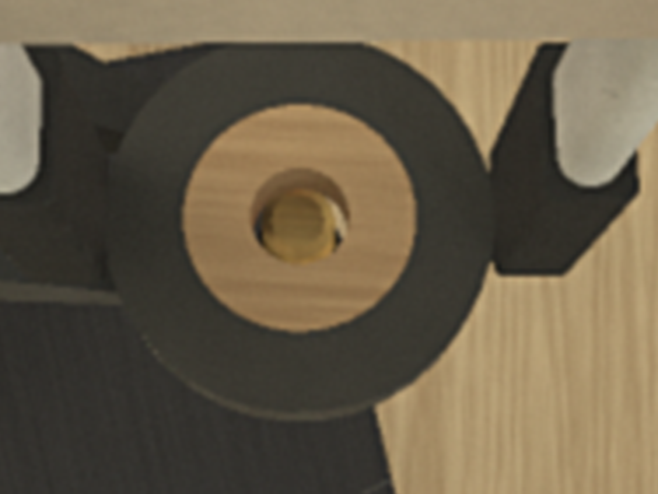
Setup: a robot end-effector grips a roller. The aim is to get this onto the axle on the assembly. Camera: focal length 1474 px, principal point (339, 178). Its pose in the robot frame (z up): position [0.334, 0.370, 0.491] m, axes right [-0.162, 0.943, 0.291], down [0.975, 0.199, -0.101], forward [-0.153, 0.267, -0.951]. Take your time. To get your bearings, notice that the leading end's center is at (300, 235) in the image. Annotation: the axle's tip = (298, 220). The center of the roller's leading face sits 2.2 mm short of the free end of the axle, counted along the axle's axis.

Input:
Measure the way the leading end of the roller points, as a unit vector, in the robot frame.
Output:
[0.11, 0.29, -0.95]

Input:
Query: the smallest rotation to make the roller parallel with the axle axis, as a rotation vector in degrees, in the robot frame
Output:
[0, 2, 1]

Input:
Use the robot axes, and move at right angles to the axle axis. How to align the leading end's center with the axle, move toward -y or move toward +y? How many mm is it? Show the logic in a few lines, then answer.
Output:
Move to the right ≈ -0.3 mm, along [-0.16, 0.95, 0.27]
Move toward the bottom of the picture ≈ -2.4 mm, along [0.98, 0.13, 0.12]
y: -0.3 × 0.95 + -2.4 × 0.13 = -0.6 mm
Answer: -y, 0.6 mm

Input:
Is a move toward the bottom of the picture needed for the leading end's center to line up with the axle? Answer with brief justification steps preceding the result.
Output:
Leading end at (300, 235), axle at (298, 220)
Gap along the axis ≈ 2.2 mm
Pushed straight on, it lands at (300, 238)
Its miss has a component of 17.7 px toward the bottom of the picture
Scale that way ≈ 7.54 px/mm
Offset = 17.7 / 7.54 = 2.3 mm
Answer: No

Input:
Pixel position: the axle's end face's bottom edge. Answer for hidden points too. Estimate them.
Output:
(298, 246)

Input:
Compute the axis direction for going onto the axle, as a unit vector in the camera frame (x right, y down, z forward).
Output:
[-0.02, 0.23, 0.97]

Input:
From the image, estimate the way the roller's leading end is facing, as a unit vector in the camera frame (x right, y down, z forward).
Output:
[-0.02, 0.26, 0.97]
